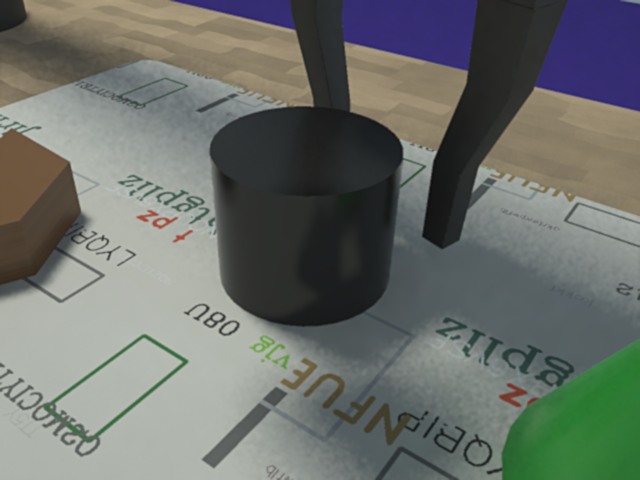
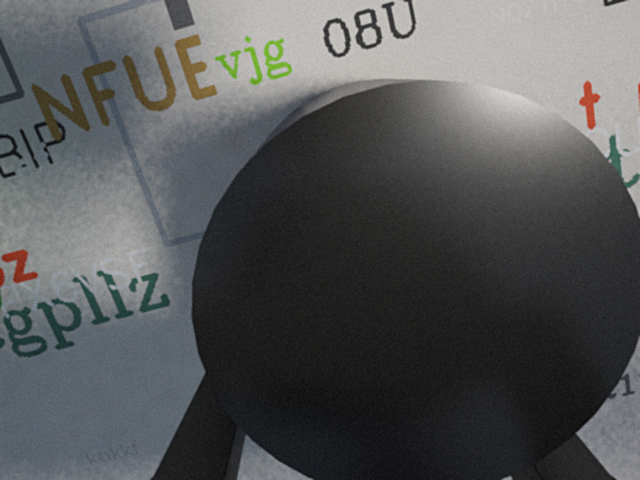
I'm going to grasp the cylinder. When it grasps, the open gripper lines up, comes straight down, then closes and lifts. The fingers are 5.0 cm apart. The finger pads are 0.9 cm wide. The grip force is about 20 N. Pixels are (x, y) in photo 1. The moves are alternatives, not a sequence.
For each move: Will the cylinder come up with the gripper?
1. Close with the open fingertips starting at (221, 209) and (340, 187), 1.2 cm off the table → No
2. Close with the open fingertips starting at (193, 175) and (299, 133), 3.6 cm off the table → No
